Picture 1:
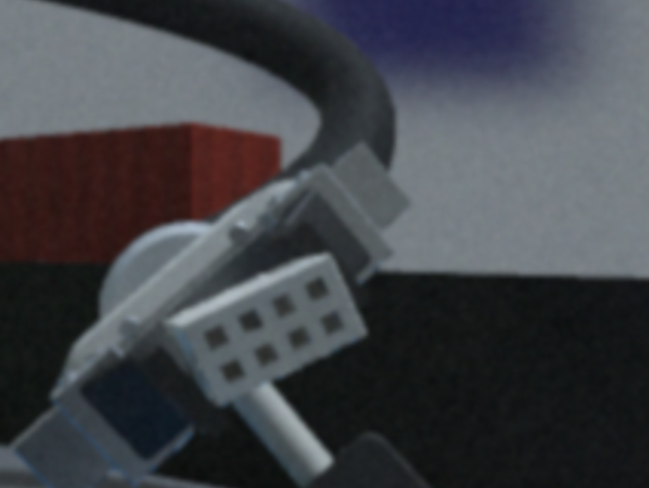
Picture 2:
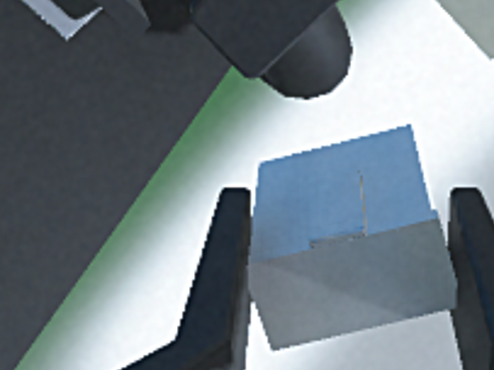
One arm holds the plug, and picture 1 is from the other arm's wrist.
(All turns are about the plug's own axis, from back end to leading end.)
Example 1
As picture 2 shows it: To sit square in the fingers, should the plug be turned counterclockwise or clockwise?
Clockwise
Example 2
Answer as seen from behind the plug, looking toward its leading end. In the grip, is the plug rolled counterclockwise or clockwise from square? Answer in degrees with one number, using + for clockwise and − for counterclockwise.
-16
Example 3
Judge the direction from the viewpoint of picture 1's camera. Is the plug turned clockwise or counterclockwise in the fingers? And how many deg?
Clockwise, 16°
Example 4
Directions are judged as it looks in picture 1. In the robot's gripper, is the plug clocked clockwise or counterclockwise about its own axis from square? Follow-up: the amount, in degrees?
Clockwise, 16°
